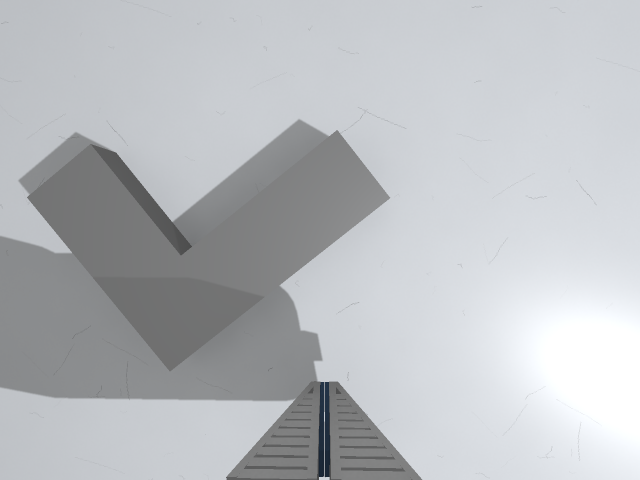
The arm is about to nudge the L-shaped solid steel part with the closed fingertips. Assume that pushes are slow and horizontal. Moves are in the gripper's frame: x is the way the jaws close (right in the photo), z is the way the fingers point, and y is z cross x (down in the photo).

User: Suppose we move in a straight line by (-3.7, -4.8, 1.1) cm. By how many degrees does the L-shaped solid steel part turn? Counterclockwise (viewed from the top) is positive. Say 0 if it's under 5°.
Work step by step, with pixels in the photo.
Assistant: The push goes from (324, 393) to (224, 260).
In the photo, it goes mostly up.
The center of mass is at (209, 243).
The push's line passes through the center of mass.
Pushing up, through the center of mass, slides it with almost no turn.
Answer: 0

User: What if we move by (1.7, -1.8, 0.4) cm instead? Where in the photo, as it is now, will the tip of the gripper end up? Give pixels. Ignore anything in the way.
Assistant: (370, 346)
